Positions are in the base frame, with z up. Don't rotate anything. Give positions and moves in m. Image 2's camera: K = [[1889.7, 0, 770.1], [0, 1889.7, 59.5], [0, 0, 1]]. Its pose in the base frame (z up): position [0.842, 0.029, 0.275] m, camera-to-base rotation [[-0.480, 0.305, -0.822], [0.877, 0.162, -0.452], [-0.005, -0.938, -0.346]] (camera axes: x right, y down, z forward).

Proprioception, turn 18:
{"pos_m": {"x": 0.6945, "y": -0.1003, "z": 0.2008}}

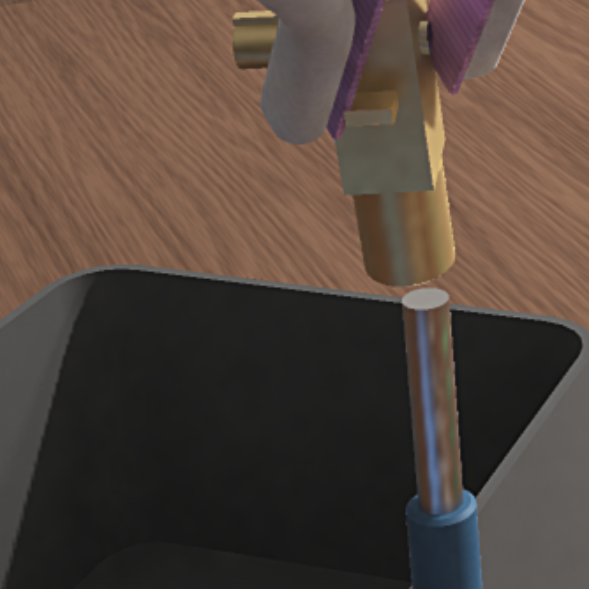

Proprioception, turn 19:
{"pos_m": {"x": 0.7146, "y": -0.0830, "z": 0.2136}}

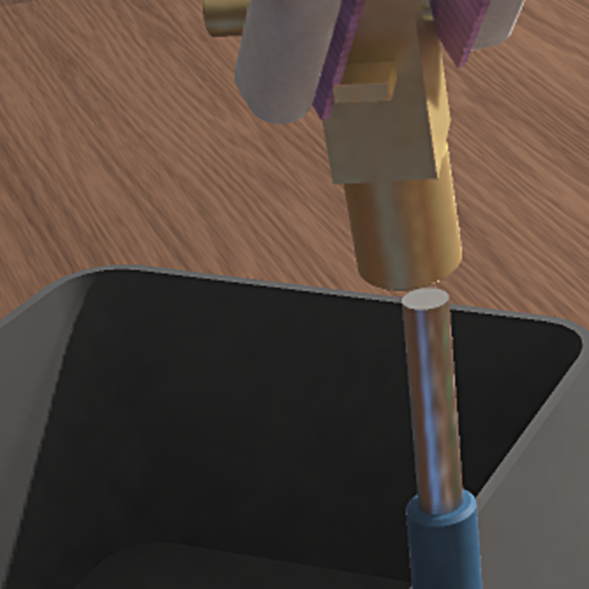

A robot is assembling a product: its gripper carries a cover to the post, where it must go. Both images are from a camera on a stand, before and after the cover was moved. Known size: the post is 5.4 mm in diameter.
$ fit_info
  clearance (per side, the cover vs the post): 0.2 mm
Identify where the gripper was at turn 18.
{"x": 0.6945, "y": -0.1003, "z": 0.2008}

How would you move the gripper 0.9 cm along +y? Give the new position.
{"x": 0.7146, "y": -0.0740, "z": 0.2136}
